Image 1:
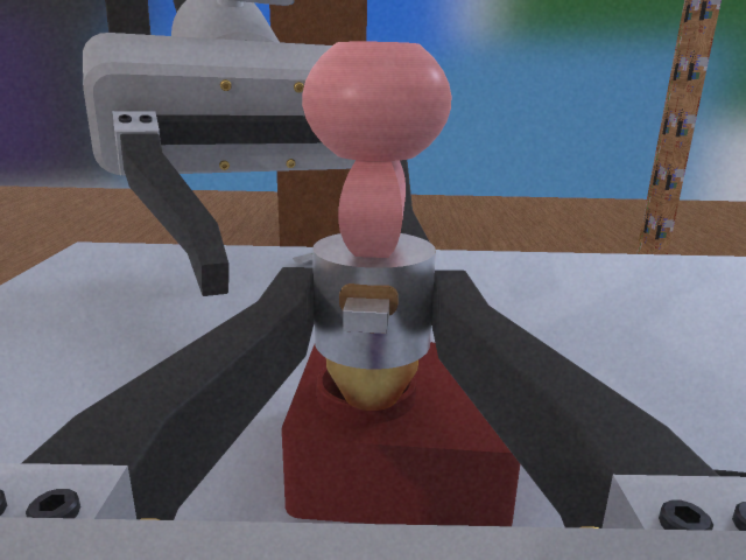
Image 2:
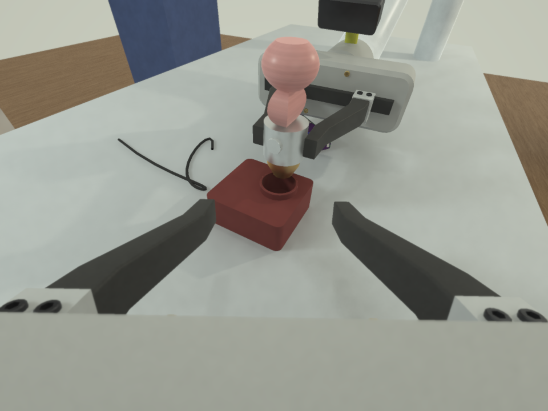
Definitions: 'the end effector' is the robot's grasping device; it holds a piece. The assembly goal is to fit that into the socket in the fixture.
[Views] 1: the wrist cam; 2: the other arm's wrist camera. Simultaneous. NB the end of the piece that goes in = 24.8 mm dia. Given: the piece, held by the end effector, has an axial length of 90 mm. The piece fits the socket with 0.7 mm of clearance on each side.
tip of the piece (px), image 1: (371, 395)
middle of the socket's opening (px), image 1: (366, 378)
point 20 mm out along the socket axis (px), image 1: (367, 317)
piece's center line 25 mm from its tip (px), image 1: (373, 312)
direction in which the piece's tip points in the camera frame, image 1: [-0.02, 0.94, 0.35]
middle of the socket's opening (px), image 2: (278, 182)
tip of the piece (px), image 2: (282, 172)
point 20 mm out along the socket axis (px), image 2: (280, 160)
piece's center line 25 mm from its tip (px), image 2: (284, 144)
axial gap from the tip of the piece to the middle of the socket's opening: 1 mm
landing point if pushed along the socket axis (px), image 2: (282, 174)
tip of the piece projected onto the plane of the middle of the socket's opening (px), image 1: (371, 399)

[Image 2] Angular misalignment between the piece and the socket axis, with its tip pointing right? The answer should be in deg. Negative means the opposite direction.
0

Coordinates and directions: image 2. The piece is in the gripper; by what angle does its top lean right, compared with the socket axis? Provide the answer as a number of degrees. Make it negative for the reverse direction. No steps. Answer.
0

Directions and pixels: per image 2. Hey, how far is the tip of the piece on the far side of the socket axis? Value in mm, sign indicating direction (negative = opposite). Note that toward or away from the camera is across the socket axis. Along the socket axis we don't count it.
11

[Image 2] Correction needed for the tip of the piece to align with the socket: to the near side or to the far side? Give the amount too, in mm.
near side, 11 mm
